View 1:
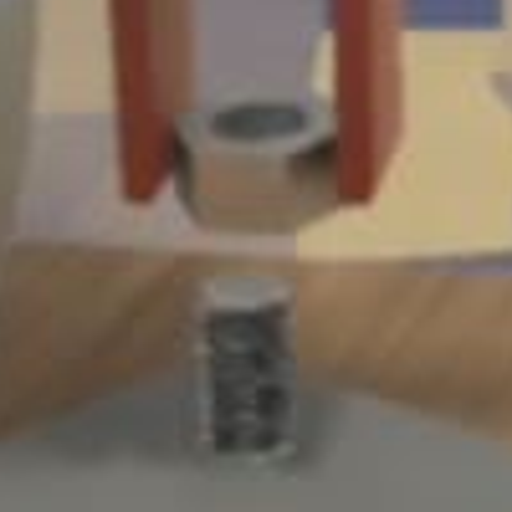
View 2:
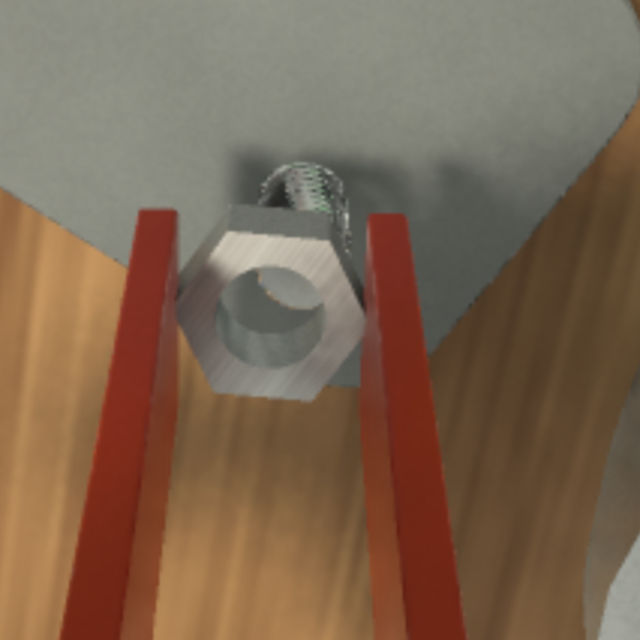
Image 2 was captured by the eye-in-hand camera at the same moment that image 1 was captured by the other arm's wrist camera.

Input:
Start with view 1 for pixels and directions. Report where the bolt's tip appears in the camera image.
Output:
[242, 288]
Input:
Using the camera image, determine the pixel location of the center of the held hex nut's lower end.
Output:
[263, 202]
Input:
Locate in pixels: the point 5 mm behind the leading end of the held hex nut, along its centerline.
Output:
[261, 155]
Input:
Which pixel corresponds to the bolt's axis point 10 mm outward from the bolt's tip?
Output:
[237, 194]
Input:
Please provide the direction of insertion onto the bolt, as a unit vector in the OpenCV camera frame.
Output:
[0.08, 0.86, 0.51]
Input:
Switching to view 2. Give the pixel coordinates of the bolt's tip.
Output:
[303, 268]
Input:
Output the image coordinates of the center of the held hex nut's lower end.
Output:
[271, 285]
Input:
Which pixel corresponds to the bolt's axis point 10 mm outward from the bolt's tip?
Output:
[304, 311]
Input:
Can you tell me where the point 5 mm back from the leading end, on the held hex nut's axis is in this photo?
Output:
[271, 304]
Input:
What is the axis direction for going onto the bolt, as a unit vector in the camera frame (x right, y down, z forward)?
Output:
[0.00, -0.41, 0.91]
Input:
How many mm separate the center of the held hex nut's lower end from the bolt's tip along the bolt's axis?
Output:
10.2 mm
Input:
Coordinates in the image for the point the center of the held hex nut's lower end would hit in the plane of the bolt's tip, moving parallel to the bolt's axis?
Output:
[272, 242]
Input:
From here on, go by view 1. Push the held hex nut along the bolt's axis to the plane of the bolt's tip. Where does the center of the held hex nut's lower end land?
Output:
[268, 298]
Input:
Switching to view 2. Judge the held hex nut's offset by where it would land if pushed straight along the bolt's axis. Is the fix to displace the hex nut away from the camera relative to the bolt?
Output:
Yes
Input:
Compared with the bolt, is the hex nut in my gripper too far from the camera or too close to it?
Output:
It's too close to the camera.
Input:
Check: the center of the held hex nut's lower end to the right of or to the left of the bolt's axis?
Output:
left
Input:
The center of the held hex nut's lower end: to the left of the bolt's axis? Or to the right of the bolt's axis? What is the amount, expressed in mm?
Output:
left, 3.2 mm
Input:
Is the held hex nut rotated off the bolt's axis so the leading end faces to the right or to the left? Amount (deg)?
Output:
right, 0.3 degrees
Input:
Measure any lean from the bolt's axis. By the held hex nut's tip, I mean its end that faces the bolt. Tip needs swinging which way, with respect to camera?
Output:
Toward the camera.
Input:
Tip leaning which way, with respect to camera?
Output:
Away from the camera.
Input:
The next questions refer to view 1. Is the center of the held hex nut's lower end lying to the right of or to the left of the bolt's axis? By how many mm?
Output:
right, 2.6 mm
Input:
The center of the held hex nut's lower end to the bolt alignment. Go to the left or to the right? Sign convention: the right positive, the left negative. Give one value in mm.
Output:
-2.6
